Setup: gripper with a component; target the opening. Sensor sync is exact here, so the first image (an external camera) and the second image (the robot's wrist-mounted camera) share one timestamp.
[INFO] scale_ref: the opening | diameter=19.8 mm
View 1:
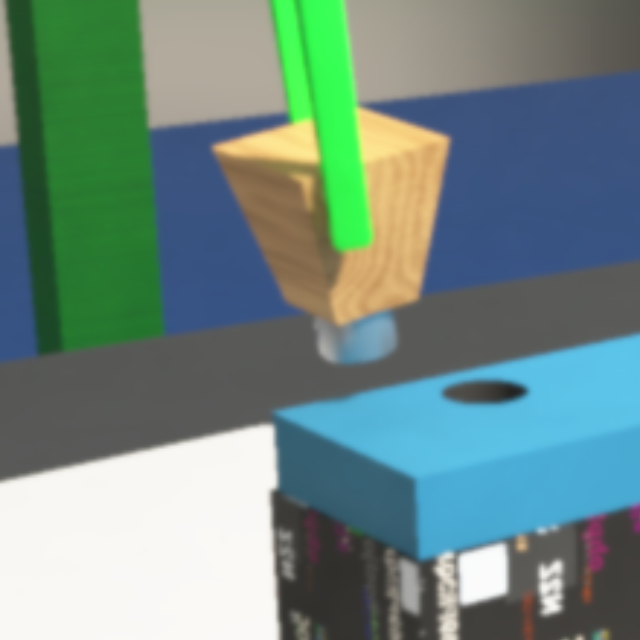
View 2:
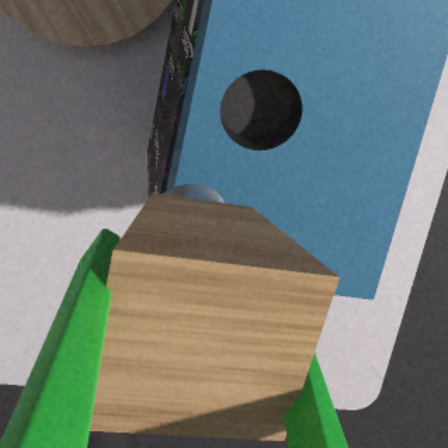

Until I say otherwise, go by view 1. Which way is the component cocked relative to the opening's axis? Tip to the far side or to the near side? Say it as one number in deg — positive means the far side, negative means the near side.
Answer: +5

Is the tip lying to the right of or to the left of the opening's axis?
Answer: Left

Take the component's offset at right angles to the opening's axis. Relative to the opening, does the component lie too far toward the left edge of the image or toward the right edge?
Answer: It lies too far toward the left edge.

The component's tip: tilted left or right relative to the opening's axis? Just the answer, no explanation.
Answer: Right

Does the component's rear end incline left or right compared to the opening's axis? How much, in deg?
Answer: 5° left

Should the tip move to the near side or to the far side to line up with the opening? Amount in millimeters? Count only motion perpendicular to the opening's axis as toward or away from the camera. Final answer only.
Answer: 2.0 mm to the far side

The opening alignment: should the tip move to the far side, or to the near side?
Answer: Far side

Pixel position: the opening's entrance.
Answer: [485, 392]

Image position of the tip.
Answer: [359, 349]

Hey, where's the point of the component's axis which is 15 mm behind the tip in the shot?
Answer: [350, 285]

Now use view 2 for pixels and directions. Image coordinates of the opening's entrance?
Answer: [261, 110]

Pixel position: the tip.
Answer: [189, 215]

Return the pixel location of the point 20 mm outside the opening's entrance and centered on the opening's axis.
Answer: [276, 135]

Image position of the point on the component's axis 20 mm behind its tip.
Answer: [195, 264]

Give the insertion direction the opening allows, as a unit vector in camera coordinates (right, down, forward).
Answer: [-0.19, -0.33, 0.93]

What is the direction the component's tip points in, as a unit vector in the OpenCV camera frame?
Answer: [-0.18, -0.44, 0.88]

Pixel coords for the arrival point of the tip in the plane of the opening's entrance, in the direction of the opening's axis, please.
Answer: [186, 197]

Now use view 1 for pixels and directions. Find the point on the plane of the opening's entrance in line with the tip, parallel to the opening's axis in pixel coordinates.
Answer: [361, 398]

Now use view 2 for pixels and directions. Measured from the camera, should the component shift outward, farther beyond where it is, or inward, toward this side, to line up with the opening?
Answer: Inward
